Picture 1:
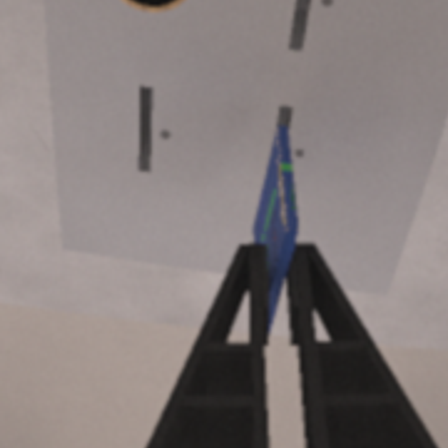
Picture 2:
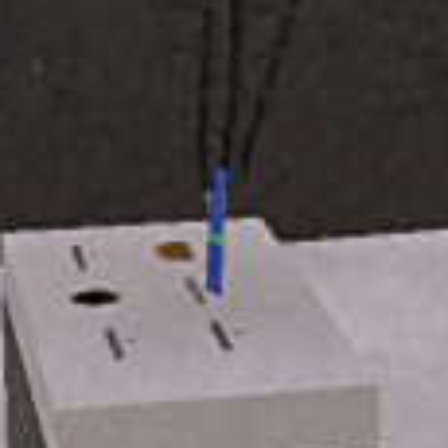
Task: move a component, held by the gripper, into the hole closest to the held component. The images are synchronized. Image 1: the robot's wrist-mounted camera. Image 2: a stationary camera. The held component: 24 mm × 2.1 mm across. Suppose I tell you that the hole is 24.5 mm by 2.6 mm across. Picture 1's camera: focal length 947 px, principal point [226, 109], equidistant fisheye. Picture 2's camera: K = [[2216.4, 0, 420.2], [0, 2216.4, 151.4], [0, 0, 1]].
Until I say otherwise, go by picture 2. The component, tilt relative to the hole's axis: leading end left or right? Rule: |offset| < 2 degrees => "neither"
left

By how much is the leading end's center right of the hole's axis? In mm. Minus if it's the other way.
-2

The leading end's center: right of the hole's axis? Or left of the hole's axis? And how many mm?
left, 2 mm

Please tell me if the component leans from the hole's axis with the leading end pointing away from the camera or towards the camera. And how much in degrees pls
towards, 15 degrees

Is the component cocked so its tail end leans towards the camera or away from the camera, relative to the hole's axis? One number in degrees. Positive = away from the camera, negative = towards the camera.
15

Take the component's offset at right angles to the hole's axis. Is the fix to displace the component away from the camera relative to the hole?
No

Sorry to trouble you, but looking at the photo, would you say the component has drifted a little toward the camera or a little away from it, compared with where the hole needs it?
away

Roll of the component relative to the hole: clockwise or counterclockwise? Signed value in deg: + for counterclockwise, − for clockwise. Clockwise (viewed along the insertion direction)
-5

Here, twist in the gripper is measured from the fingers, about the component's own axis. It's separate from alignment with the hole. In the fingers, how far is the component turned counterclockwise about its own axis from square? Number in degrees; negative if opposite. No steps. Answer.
-10
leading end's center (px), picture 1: [270, 178]
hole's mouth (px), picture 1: [279, 149]
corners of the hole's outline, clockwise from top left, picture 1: [279, 105], [293, 106], [278, 190], [266, 189]
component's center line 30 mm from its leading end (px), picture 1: [276, 278]
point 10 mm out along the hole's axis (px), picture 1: [275, 186]
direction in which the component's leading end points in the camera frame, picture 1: [0.00, -0.50, 0.87]
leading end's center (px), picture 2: [213, 292]
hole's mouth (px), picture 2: [220, 335]
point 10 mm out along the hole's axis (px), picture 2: [220, 298]
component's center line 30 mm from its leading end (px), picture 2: [218, 176]
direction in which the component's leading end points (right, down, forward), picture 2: [-0.04, 1.00, -0.01]
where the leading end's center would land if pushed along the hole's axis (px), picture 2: [213, 332]
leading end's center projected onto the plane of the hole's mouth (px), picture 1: [274, 138]
